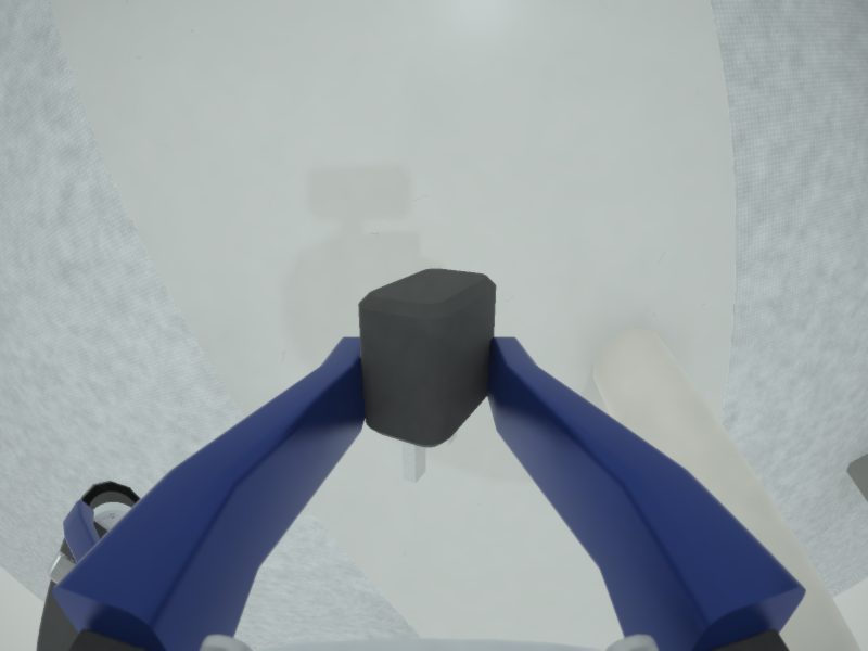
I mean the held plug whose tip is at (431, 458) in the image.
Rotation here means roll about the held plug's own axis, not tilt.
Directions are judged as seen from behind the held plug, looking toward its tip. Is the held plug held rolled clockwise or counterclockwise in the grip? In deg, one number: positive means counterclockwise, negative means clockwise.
-28
